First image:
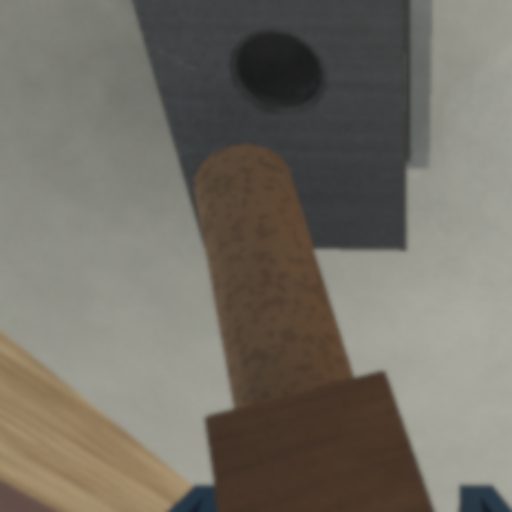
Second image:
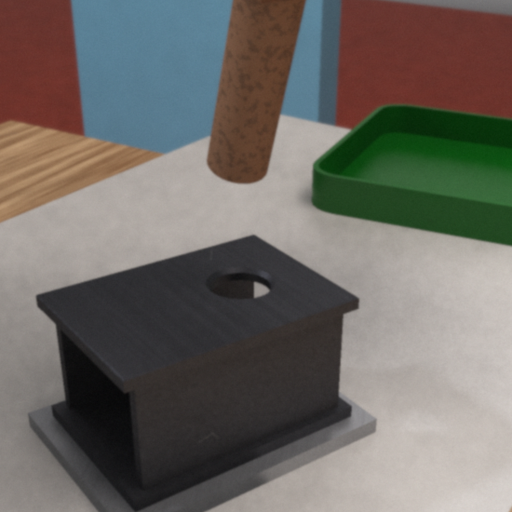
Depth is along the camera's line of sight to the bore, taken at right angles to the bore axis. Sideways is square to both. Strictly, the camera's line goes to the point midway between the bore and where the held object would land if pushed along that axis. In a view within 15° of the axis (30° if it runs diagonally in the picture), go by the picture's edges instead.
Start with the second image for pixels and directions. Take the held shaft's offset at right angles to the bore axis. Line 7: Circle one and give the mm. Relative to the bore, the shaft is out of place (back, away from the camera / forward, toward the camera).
Back, away from the camera, 0.7 mm
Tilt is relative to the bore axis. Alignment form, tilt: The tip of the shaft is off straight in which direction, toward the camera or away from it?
The tip is off straight by 16° away from the camera.
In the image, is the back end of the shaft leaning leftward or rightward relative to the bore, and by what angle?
Rightward, 10°
